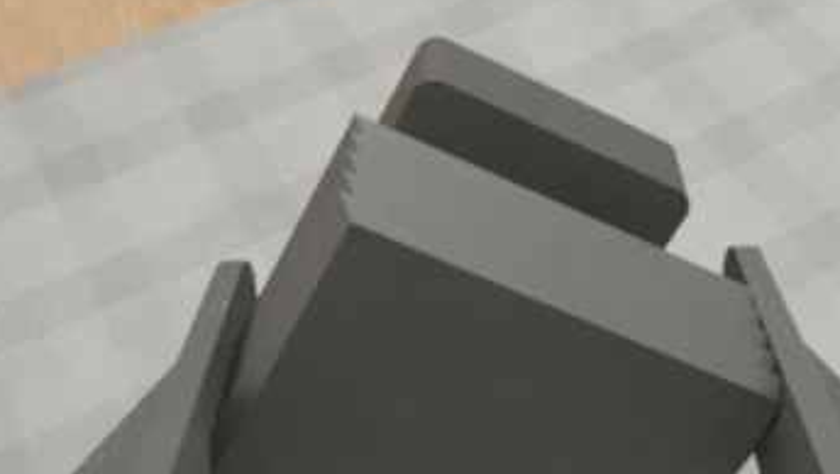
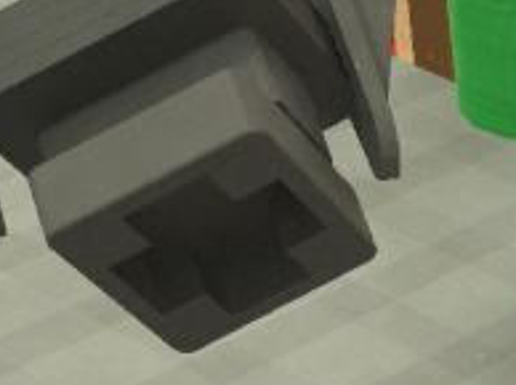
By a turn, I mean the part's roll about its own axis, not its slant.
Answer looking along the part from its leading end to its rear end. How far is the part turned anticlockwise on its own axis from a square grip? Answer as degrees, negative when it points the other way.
+28
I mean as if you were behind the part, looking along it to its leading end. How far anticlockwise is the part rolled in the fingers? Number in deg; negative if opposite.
-28
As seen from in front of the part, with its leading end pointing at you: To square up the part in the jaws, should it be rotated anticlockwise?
No
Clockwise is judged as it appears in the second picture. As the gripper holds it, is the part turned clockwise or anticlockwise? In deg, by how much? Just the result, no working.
28° anticlockwise
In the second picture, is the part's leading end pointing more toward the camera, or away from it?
Toward
